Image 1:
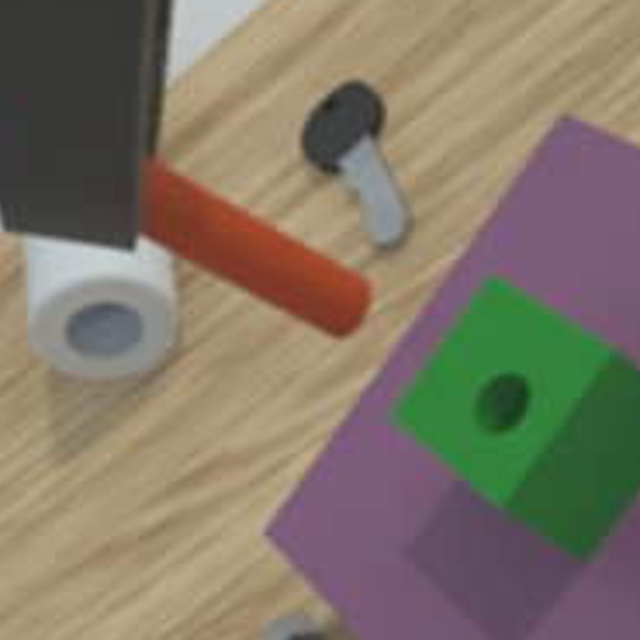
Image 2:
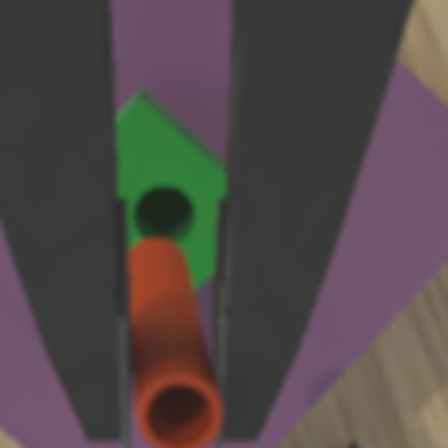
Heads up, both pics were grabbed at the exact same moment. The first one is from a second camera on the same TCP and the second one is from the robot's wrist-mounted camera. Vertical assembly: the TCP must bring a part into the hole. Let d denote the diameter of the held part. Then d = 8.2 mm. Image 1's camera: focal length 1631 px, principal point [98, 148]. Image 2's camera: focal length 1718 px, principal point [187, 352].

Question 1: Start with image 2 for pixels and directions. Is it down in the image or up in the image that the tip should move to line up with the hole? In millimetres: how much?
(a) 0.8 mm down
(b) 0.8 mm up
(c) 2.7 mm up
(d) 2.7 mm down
c
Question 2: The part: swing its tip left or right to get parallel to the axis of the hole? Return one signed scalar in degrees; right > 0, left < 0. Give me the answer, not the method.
3
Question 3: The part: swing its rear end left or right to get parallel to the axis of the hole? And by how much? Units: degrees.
3° left
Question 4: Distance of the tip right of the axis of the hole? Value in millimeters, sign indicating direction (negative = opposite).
-1.0
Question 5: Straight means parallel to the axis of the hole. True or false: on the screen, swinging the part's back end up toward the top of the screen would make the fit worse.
False
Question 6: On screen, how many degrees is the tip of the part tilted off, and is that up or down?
4°, up
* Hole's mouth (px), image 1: [501, 403]
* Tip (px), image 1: [347, 306]
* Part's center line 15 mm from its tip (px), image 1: [253, 256]
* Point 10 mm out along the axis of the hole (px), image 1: [451, 369]
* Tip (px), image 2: [155, 270]
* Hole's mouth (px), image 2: [164, 215]
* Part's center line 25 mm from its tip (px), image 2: [164, 327]
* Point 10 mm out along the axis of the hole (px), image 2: [164, 227]
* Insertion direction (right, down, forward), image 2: [-0.01, -0.23, 0.97]
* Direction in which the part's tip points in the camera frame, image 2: [-0.06, -0.30, 0.95]
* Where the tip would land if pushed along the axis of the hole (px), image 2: [157, 235]
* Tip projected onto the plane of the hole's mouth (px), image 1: [484, 401]
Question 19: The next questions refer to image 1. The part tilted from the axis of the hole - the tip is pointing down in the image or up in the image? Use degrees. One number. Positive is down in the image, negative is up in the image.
-5
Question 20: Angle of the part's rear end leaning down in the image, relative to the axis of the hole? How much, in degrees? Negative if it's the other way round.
5
